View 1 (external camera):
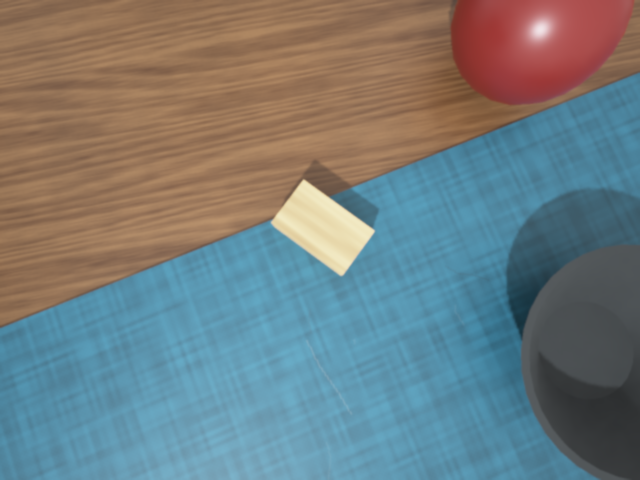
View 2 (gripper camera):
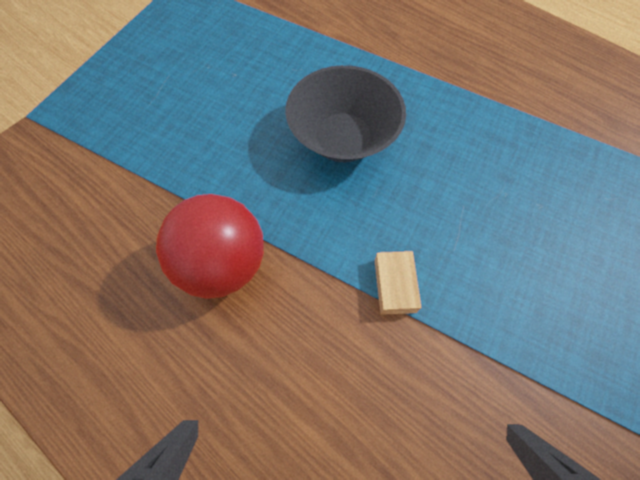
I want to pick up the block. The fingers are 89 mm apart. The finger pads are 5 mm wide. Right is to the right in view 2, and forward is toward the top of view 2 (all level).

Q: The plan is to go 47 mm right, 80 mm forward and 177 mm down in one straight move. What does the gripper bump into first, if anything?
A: The table
